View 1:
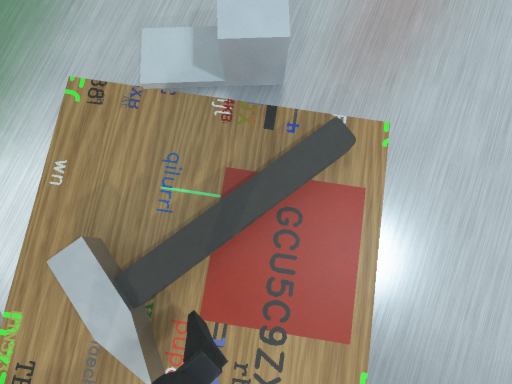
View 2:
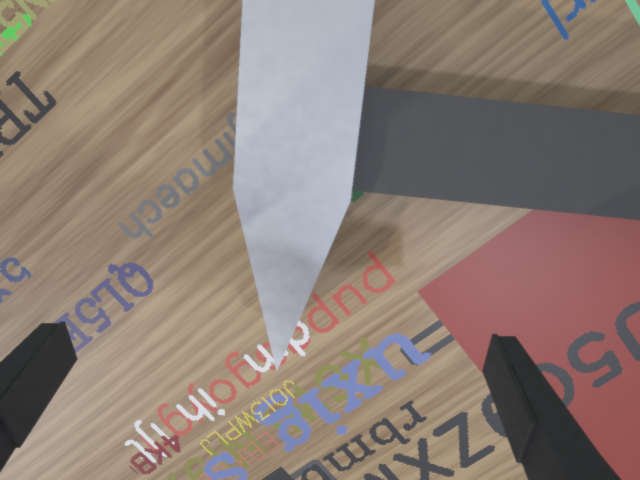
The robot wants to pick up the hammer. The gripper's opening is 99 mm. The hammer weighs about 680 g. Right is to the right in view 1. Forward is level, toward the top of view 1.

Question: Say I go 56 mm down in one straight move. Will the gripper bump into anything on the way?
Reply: Yes.
